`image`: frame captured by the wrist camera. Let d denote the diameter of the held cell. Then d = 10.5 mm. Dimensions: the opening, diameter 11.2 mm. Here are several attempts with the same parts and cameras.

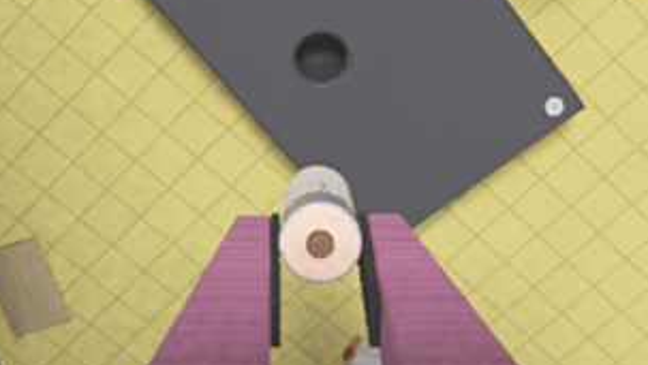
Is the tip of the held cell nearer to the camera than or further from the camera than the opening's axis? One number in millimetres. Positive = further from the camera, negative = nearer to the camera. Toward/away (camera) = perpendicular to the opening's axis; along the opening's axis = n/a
+0.5
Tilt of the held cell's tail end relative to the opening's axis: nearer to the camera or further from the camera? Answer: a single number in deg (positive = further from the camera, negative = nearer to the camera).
-17

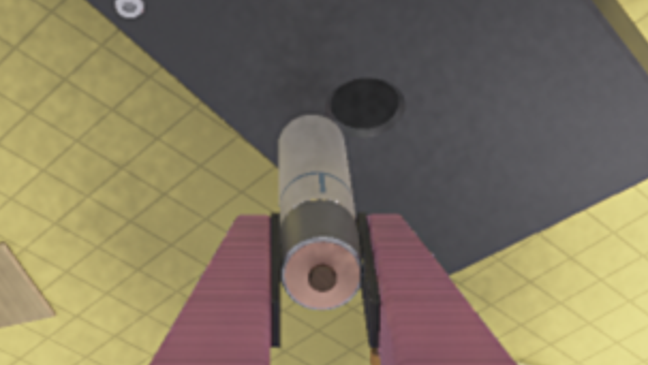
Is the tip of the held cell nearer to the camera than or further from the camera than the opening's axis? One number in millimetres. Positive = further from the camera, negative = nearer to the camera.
+1.8
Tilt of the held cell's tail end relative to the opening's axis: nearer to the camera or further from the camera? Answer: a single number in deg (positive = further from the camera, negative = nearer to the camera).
-22
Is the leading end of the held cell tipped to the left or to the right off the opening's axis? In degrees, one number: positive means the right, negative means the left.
-1
